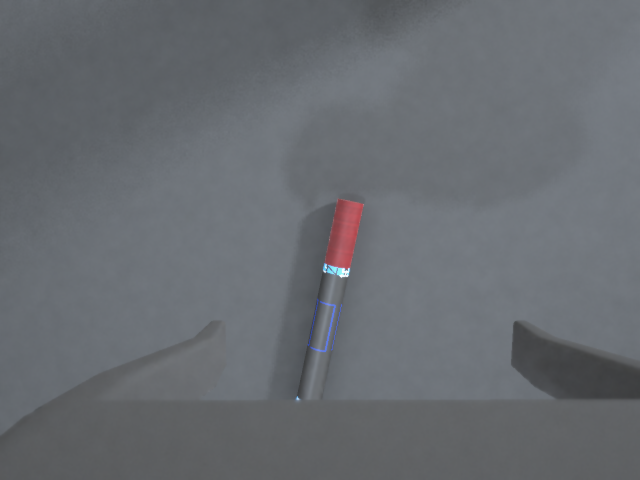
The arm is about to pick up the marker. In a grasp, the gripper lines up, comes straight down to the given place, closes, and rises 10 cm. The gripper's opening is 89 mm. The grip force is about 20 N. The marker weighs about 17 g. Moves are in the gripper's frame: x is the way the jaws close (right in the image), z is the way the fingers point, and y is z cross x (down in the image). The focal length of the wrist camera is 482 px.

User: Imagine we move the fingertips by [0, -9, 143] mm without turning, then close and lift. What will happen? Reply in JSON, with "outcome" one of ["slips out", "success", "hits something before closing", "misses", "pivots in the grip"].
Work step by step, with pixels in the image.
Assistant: Open fingertips: [269, 248] and [417, 248]
Their height above the table: 14 mm
Way in: clear.
The fingers overlap it by 3 mm from their tips.
They meet a corner or a slope.
That's too steep for friction to hold.
Answer: {"outcome": "slips out"}

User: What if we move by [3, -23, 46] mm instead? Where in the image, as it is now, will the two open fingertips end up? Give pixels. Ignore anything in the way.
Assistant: [254, 247] and [476, 247]

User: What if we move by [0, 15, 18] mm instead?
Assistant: [236, 366] and [489, 366]
